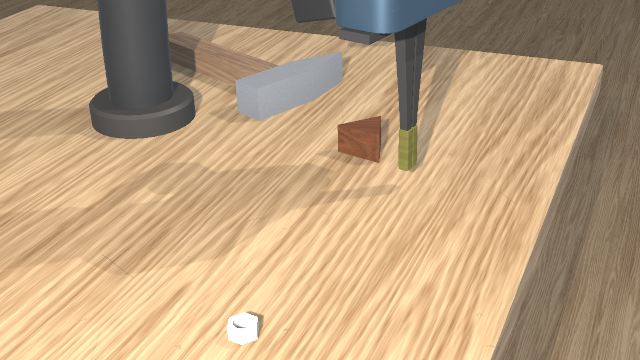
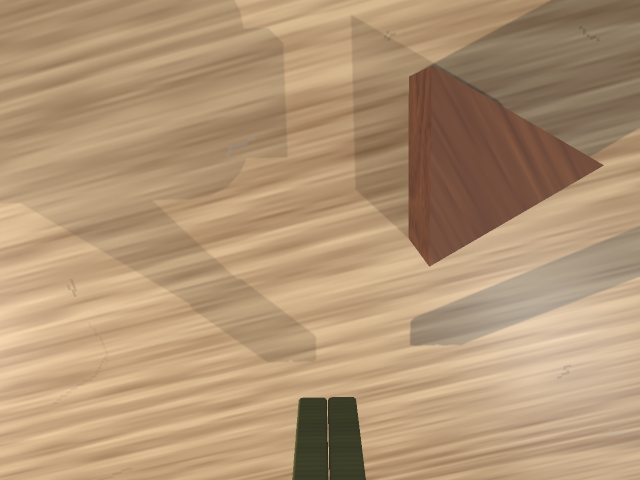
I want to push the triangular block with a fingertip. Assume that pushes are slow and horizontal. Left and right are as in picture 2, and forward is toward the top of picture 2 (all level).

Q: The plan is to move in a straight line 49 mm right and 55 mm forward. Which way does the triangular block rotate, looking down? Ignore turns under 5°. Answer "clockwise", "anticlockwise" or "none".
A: anticlockwise
